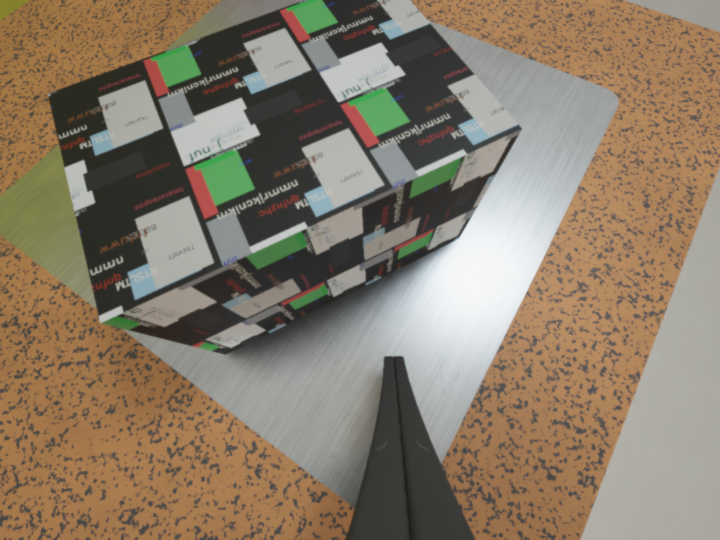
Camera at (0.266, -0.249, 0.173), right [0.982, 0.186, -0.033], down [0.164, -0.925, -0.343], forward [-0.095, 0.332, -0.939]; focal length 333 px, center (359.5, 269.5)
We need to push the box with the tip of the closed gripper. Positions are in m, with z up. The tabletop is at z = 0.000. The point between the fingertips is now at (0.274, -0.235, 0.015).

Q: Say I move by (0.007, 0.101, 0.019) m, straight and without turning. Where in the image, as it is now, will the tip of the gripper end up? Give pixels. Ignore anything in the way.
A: (440, 158)

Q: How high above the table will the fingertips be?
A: 0.033 m

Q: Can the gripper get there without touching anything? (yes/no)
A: no

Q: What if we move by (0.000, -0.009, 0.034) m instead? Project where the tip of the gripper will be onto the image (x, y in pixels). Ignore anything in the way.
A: (395, 381)

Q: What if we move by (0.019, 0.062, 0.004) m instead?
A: (449, 244)

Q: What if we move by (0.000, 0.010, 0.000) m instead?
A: (396, 341)
